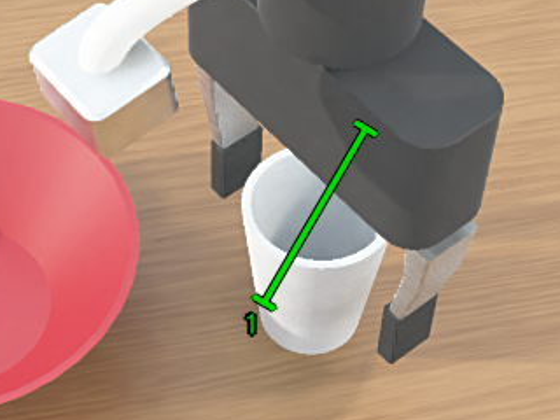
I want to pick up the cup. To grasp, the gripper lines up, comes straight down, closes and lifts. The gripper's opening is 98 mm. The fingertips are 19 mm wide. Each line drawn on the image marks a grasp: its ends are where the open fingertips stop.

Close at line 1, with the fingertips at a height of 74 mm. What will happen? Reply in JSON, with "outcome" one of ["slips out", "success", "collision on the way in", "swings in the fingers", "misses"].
{"outcome": "success"}
